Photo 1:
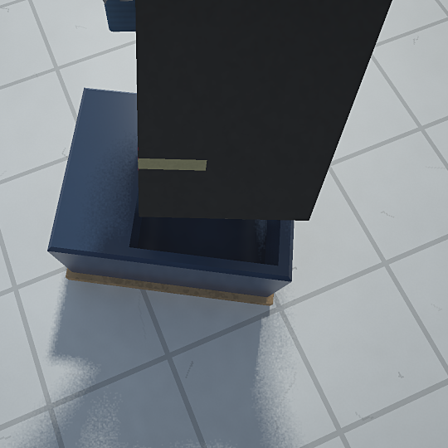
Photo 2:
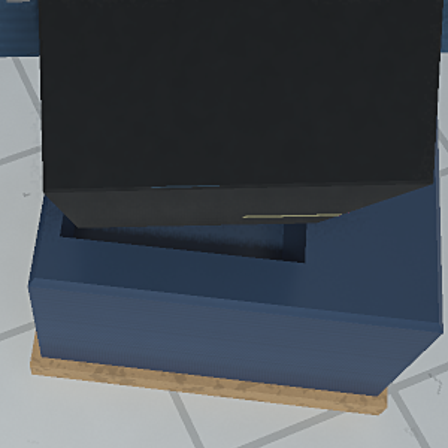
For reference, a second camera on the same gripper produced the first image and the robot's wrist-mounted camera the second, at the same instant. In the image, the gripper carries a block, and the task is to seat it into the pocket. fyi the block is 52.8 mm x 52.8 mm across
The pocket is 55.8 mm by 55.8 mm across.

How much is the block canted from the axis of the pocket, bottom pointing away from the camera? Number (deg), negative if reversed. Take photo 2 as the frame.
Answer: +28.3

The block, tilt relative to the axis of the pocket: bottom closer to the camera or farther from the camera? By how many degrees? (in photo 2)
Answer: Farther, 28.3°

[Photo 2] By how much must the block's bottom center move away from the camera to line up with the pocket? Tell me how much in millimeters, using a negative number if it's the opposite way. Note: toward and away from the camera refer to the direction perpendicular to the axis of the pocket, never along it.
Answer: +0.6

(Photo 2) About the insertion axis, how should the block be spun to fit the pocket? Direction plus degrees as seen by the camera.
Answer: CW 7.4°

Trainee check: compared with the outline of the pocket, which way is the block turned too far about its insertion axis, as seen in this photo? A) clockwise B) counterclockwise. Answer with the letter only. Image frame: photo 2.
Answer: B
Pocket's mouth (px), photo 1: [210, 187]
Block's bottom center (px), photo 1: [216, 168]
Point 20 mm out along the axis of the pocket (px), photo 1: [215, 165]
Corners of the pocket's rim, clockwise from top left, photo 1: [150, 118], [284, 132], [278, 265], [129, 247]
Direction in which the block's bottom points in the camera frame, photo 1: [-0.03, 0.72, 0.69]
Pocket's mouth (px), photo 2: [191, 148]
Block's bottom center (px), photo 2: [196, 101]
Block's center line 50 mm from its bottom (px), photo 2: [223, 22]
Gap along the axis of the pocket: 16.2 mm
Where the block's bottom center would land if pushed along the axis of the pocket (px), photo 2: [188, 149]
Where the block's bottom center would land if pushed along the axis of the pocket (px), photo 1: [212, 186]

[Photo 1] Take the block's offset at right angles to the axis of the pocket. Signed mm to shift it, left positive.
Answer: 0.7 mm

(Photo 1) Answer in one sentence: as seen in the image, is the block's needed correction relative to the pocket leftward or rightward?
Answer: Its needed correction is leftward.

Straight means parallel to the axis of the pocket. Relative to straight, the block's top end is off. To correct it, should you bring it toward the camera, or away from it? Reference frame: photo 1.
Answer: toward

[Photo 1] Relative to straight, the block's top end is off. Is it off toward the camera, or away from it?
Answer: away
